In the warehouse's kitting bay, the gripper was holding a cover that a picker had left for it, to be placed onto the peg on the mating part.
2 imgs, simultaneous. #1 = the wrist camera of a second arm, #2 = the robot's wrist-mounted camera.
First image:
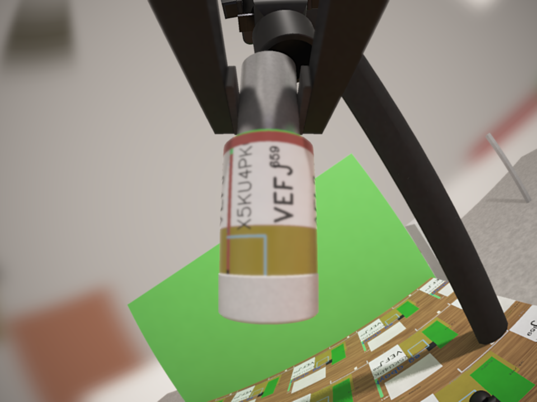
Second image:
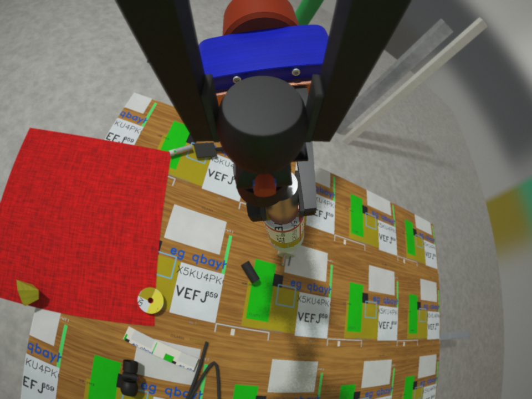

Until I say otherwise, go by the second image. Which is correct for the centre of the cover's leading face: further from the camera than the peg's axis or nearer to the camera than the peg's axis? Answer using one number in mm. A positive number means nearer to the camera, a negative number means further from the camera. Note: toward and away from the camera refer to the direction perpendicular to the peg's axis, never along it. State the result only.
0.5
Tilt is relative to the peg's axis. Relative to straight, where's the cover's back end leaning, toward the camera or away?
It's leaning toward the camera.
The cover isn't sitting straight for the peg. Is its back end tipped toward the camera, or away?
Toward
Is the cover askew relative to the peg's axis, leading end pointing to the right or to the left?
left
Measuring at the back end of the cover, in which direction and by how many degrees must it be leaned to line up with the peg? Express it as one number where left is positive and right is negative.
+6.2°
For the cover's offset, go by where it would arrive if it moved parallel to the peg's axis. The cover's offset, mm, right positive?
-6.9 mm
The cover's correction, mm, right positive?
6.9 mm
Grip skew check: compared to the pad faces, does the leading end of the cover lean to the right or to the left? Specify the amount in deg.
0.0 degrees
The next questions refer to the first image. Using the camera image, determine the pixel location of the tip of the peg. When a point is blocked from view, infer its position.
[268, 69]
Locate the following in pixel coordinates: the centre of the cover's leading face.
[290, 61]
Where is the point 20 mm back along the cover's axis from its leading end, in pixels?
[280, 27]
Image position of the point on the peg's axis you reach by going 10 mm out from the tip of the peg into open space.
[268, 46]
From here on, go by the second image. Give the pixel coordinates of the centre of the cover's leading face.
[262, 183]
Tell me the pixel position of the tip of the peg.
[279, 184]
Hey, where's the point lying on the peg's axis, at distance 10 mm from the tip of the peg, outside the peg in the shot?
[277, 171]
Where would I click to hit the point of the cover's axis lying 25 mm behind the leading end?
[262, 152]
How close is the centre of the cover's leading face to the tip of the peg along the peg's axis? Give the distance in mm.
4.5 mm
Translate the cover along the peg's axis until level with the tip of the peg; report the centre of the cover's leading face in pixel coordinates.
[263, 188]
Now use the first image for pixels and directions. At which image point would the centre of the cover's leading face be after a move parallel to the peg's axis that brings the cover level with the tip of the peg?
[291, 72]
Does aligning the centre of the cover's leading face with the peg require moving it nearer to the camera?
yes
